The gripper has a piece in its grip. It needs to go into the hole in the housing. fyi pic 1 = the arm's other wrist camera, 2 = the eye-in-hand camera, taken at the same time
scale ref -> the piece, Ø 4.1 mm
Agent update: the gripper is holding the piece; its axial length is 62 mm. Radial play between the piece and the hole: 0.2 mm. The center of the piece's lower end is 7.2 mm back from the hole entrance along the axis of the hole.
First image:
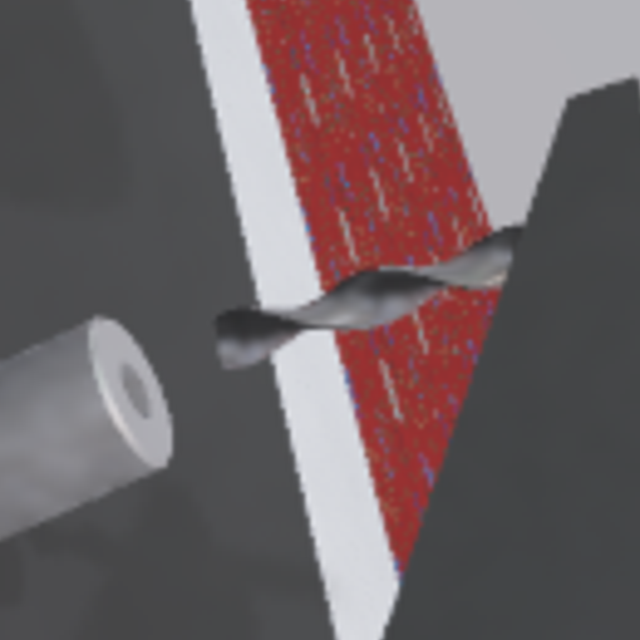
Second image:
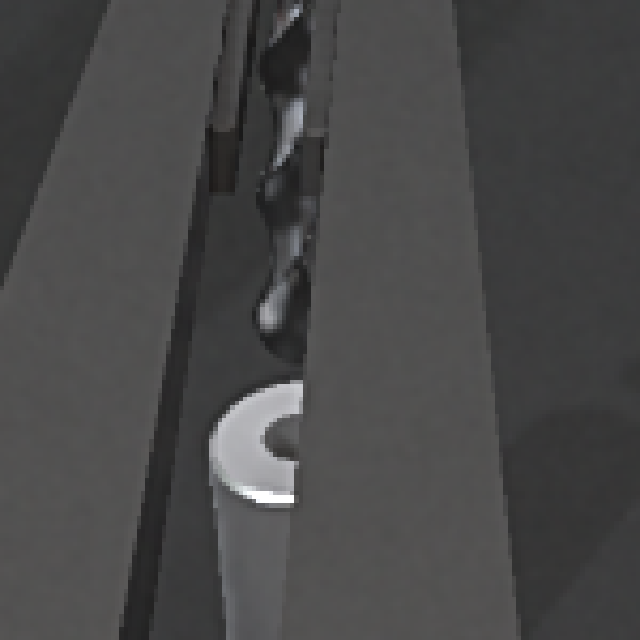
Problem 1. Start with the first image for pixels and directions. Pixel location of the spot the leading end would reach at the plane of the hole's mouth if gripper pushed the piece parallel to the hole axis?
(133, 383)
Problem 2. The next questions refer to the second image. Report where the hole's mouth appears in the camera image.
(295, 436)
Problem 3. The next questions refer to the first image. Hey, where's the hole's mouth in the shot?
(135, 390)
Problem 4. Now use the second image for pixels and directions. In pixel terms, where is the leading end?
(282, 346)
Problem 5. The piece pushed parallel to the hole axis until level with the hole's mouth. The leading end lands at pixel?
(289, 433)
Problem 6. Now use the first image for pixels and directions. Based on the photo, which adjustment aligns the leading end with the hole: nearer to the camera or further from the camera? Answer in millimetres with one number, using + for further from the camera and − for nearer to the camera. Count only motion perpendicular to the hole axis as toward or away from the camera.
0
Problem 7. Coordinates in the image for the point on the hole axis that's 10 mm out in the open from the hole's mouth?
(259, 333)
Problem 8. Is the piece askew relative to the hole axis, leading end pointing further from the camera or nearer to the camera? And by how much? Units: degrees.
4° further
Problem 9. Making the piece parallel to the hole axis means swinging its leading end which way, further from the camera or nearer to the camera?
Nearer
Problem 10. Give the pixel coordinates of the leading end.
(221, 343)
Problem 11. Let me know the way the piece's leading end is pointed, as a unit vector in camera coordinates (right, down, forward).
[-0.93, 0.29, 0.22]
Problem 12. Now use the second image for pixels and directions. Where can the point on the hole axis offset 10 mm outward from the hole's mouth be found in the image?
(285, 315)
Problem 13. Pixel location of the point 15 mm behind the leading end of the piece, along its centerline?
(287, 173)
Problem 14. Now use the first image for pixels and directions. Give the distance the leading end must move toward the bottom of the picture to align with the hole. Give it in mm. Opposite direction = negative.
+1
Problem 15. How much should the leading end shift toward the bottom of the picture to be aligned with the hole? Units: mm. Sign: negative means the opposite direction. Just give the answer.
+1
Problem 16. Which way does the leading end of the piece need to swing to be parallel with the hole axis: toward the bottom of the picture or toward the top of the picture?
Down
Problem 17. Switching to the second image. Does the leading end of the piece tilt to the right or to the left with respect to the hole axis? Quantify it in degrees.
5° left
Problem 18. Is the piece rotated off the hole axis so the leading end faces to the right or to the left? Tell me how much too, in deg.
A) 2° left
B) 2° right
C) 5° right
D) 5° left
D
